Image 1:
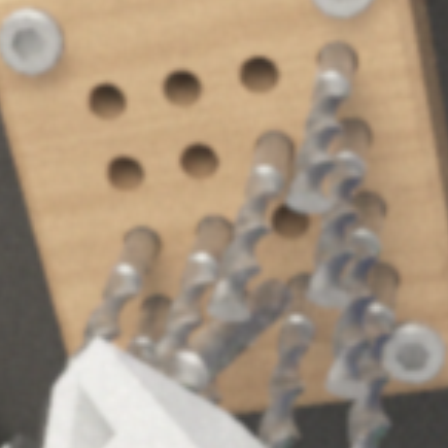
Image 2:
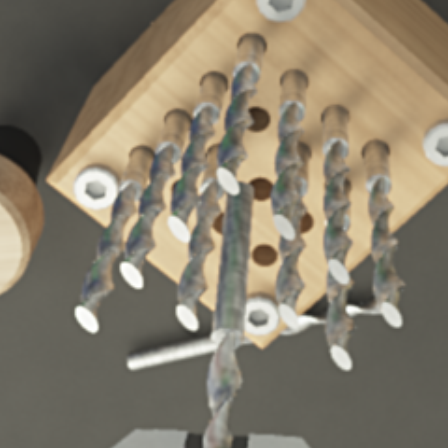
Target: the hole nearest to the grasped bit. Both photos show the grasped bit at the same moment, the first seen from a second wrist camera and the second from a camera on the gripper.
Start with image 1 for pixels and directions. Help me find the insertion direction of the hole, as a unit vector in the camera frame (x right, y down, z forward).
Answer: [0.15, -0.37, 0.92]
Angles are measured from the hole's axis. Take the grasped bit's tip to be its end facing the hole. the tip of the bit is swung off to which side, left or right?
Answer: right
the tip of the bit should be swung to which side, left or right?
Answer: left
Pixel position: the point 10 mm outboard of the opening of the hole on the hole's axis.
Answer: (281, 260)
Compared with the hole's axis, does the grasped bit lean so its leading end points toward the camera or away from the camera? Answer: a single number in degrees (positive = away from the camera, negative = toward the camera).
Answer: 6
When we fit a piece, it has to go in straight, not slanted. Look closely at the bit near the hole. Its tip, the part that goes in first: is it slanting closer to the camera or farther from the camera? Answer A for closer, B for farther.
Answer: B
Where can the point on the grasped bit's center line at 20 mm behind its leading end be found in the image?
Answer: (195, 366)
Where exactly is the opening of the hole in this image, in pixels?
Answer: (290, 220)
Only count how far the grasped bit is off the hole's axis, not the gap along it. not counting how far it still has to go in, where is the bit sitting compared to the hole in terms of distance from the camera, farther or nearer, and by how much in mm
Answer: nearer, 1 mm
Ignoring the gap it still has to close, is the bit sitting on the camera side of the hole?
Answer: Yes
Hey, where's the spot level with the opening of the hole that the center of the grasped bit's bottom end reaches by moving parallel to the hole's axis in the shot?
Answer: (293, 214)
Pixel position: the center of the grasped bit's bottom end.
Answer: (275, 295)
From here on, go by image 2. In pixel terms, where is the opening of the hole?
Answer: (256, 119)
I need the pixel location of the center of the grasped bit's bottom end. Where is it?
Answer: (240, 189)
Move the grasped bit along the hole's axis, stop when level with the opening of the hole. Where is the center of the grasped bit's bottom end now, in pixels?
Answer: (250, 120)
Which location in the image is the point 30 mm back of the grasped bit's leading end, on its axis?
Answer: (222, 406)
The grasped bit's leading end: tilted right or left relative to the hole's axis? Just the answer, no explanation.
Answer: Left
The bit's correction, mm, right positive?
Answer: 1 mm
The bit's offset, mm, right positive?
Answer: -1 mm
